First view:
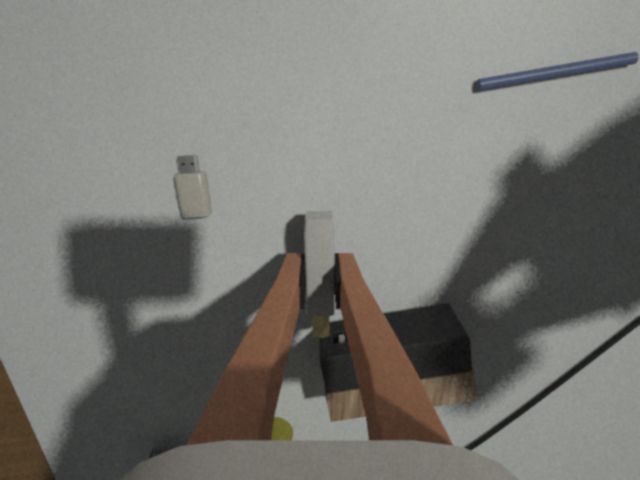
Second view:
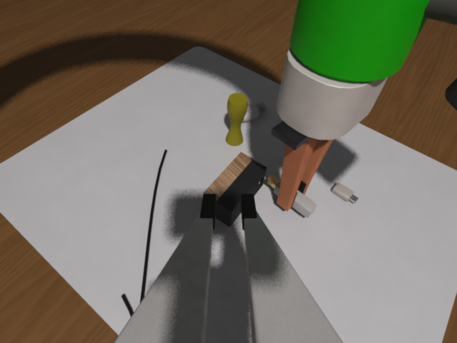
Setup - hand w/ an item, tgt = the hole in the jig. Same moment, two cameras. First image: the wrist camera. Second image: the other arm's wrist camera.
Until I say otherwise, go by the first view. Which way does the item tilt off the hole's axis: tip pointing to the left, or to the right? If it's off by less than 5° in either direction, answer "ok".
left
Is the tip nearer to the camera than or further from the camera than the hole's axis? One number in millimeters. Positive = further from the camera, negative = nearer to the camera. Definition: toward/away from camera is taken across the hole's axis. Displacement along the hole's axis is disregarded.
-1.0
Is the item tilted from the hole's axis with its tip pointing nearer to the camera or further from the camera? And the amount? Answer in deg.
further, 0.9°
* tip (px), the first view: (321, 333)
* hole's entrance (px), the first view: (341, 337)
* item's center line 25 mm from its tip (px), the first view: (320, 280)
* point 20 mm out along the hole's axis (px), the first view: (333, 297)
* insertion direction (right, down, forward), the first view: [0.18, 0.93, 0.33]
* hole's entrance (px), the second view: (260, 182)
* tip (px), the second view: (268, 178)
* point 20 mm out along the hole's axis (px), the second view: (277, 192)
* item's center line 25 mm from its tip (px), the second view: (288, 193)
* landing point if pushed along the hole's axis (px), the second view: (264, 176)
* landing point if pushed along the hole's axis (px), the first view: (323, 342)
